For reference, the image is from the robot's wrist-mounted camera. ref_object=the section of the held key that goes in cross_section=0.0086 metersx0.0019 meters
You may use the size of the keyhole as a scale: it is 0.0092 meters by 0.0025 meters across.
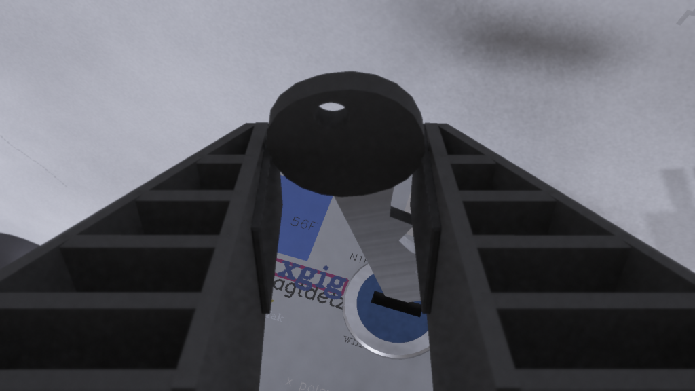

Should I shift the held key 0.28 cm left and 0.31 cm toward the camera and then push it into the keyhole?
Not yet. That move goes the wrong way. Swing the held key's back end 17.8° right and 2.0° toward the camera, pivoting on its tip. Twist it 17.8° clockwise, as seen from its back end. Shift the held key 0.28 cm left and 0.31 cm away from the camera. Then push it straight in.
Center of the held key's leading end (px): [415, 296]
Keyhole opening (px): [397, 303]
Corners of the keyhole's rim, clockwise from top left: [374, 290], [423, 305], [420, 317], [370, 302]
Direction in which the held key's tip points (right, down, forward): [0.28, 0.59, 0.75]
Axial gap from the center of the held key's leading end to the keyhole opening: 1.19 cm
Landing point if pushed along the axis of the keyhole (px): [409, 323]
